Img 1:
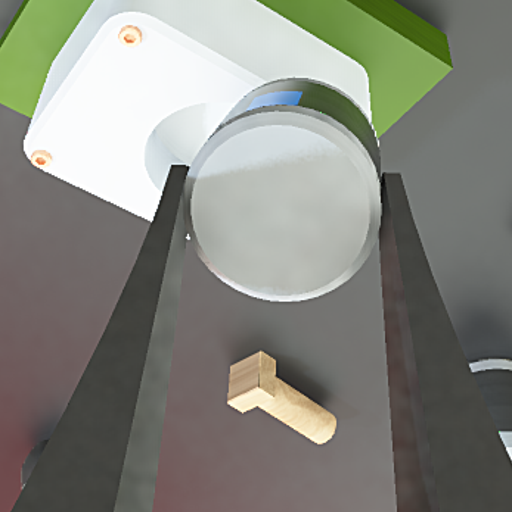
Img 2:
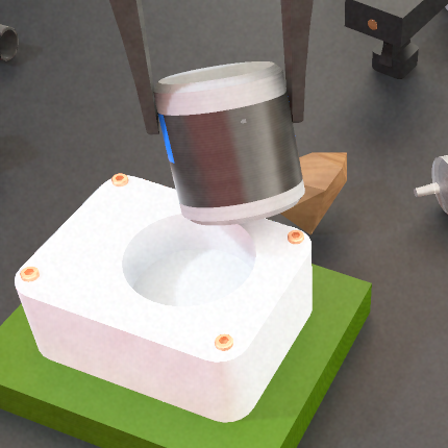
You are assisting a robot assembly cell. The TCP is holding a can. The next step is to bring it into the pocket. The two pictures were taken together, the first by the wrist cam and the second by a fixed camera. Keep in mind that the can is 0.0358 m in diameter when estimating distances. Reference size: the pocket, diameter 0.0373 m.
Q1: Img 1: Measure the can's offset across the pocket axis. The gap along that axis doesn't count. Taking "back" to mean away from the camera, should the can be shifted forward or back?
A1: back
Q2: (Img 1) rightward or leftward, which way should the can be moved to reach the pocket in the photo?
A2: leftward
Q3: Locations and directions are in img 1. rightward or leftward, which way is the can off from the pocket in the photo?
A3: rightward
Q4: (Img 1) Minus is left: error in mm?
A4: 16.8 mm
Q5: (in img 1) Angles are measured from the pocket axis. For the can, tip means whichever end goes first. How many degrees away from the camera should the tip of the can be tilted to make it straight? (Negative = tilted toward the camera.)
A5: -27.7°
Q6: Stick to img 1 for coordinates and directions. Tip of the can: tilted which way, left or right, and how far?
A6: 6.3° to the right
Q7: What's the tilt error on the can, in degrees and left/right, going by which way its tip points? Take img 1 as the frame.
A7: 6.3° right
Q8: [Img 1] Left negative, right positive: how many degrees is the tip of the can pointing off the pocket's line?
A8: 6.3°
